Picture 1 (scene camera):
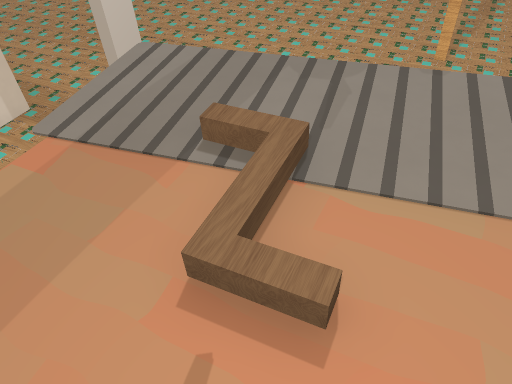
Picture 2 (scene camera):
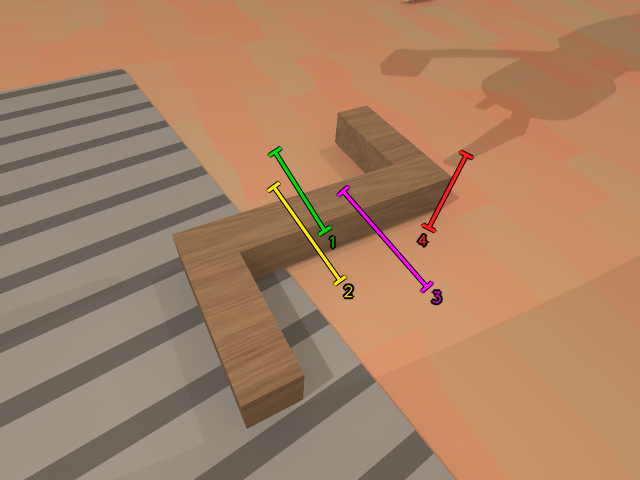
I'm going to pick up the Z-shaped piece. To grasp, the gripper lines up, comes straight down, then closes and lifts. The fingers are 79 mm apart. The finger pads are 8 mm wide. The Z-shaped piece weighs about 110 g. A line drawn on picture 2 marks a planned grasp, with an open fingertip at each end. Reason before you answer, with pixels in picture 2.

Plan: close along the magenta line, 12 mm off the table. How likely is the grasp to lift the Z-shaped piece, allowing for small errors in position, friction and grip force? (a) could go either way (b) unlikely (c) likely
Open fingertips: (343, 191) and (426, 286)
Way in: clear.
The fingers overlap it by 12 mm from their tips.
Width at the pads: 25 mm
Once gripped, the pads press on it about 5° from head-on.
Weight: about 110 g
Center of mass: (324, 219), 22 mm horizontally from the middle of where it's gripped
The pads can hold that.
Answer: c
